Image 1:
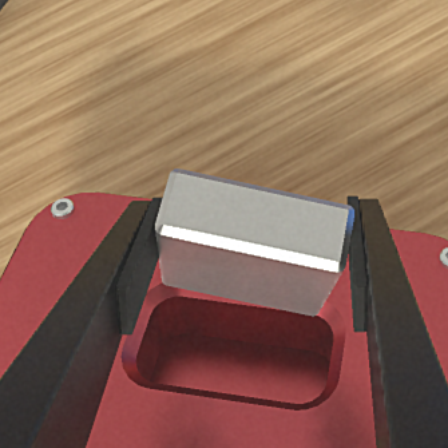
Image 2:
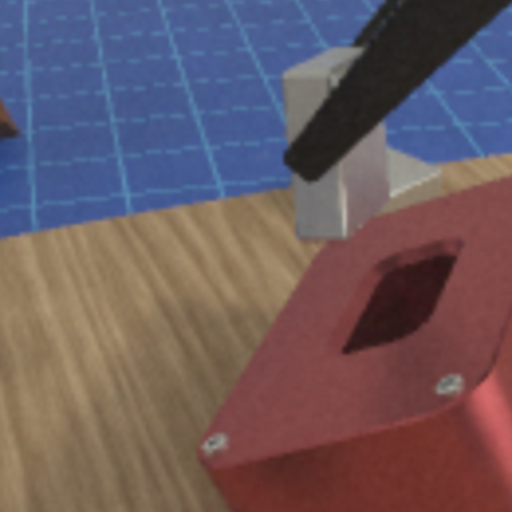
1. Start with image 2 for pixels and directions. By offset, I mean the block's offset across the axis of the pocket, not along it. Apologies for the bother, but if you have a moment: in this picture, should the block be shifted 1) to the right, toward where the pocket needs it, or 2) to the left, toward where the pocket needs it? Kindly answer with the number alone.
1

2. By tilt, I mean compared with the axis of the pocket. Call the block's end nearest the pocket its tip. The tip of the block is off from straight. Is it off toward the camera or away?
toward

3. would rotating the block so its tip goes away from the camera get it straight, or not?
yes

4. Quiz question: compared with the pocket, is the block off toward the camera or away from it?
Away from it

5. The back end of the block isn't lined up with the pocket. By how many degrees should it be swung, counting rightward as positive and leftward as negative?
-21°

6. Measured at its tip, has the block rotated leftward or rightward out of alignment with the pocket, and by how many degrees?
Leftward, 21°

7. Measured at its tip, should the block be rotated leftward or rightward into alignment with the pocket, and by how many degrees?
Rightward, 21°
